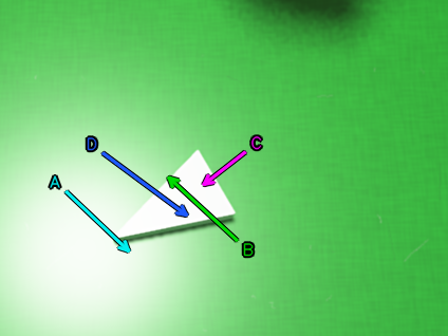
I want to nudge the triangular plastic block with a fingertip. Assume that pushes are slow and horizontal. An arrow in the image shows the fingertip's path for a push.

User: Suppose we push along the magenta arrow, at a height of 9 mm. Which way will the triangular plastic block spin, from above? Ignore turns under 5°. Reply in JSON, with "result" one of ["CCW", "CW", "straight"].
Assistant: {"result": "straight"}
